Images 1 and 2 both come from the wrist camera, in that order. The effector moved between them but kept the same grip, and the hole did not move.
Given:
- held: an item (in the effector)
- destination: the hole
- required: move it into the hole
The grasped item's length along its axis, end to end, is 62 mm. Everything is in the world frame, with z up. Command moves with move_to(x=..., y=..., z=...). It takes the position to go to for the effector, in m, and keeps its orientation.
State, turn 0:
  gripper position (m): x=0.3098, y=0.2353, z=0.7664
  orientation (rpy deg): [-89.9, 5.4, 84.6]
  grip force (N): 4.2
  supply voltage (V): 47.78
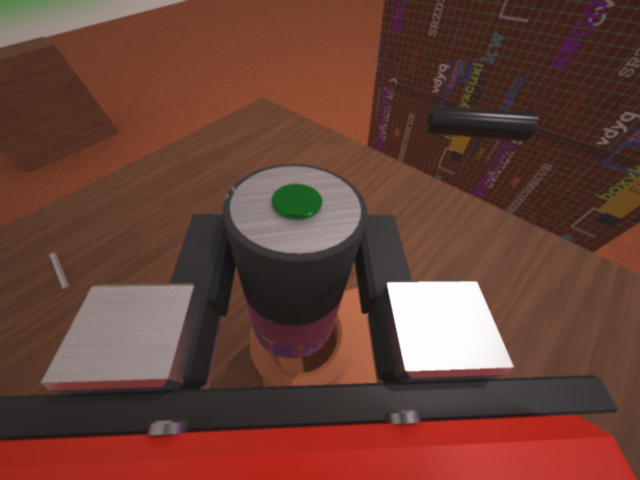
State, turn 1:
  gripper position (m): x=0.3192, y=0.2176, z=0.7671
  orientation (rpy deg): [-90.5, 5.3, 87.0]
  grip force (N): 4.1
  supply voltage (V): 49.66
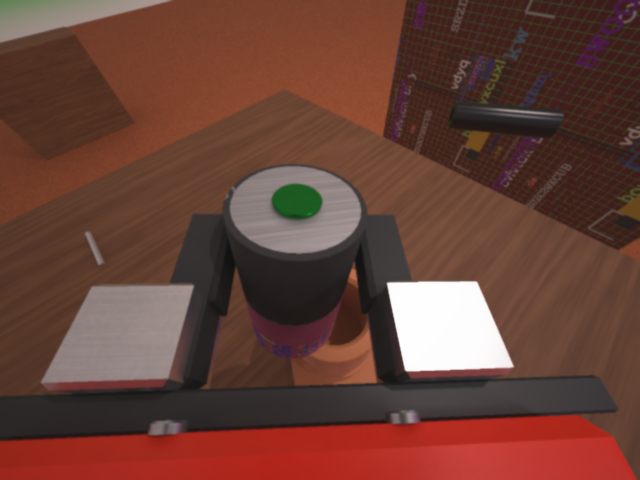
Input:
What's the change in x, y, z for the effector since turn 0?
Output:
x=0.0094, y=-0.0177, z=0.0007

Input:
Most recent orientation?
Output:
[-90.5, 5.3, 87.0]
